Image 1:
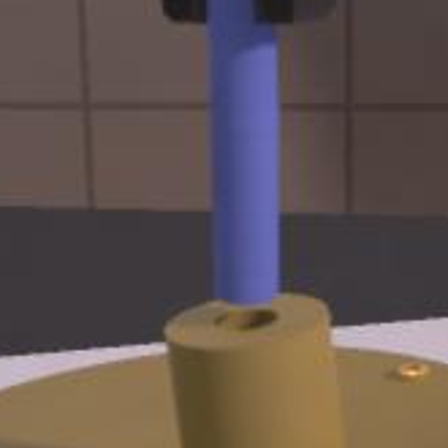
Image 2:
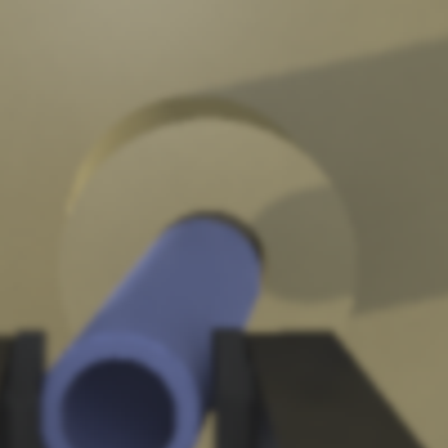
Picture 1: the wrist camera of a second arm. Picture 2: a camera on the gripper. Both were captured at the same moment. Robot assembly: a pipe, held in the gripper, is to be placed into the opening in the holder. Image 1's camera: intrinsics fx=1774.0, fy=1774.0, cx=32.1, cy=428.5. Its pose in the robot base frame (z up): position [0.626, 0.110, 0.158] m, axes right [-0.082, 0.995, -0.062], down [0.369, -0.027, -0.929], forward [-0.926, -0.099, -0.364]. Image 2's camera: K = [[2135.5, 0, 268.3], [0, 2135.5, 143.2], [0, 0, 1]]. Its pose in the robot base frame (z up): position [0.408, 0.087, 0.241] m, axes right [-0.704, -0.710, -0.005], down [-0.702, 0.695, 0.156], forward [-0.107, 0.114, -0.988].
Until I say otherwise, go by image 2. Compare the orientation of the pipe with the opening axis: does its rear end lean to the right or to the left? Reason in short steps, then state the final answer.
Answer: Tip at (201, 278)
30 mm back along its center line: (154, 356)
If it were straight, that would be at (219, 350)
The difference has a component of 64.6 px to the left
At about 16.38 px/mm, that's 64.6 / 16.38 = 3.9 mm
Its rear end leans asin(3.9 / 30) = 7° that way, so its tip points to the right
So: left
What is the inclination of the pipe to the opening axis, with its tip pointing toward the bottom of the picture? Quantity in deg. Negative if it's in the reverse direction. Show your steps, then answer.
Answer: Tip at (201, 278)
30 mm back along its center line: (154, 356)
If it were straight, that would be at (219, 350)
The difference has a component of 5.6 px toward the bottom of the picture
At about 16.18 px/mm, that's 5.6 / 16.18 = 0.3 mm
Its rear end leans asin(0.3 / 30) = 1° that way, so its tip points toward the top of the picture
So: -1
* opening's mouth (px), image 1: (246, 320)
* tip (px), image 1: (246, 293)
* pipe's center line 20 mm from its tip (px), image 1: (244, 154)
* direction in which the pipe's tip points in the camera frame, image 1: [0.07, 0.89, 0.44]
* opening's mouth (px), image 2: (208, 268)
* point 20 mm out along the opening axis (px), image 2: (219, 311)
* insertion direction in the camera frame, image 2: [-0.07, -0.08, 0.99]
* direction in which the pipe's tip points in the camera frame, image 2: [0.07, -0.10, 0.99]
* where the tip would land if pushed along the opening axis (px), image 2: (200, 270)
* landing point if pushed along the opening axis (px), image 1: (250, 320)
